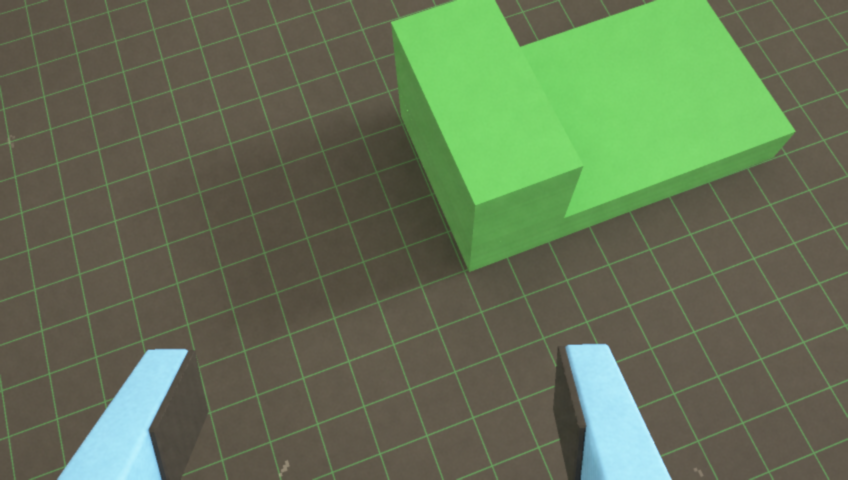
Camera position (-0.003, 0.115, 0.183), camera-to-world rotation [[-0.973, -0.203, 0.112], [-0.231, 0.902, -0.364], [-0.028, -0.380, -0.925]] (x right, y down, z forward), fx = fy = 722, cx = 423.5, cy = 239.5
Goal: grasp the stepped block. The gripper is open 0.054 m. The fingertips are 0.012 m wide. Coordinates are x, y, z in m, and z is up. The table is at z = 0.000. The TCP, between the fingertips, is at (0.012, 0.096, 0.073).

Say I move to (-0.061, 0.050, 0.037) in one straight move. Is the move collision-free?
Yes

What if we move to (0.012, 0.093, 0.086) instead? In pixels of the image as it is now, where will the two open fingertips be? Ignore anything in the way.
(179, 343) and (571, 339)

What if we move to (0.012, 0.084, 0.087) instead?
(201, 281) and (586, 276)
